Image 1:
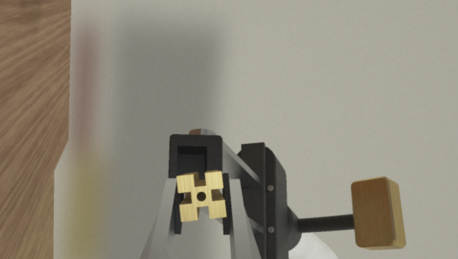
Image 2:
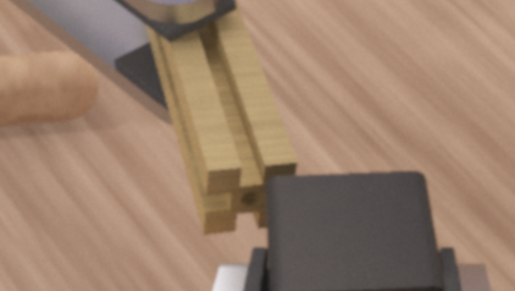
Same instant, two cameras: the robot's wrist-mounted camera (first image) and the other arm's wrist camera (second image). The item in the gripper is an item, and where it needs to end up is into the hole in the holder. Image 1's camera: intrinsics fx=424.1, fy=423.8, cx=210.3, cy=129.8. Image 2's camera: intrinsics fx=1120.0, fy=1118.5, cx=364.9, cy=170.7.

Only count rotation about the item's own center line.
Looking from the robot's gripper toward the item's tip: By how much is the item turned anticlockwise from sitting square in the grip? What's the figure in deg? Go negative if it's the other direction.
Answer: 6.9

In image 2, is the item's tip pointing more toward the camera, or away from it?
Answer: toward

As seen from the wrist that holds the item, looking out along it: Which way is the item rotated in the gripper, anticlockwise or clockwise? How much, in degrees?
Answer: anticlockwise, 6.9°
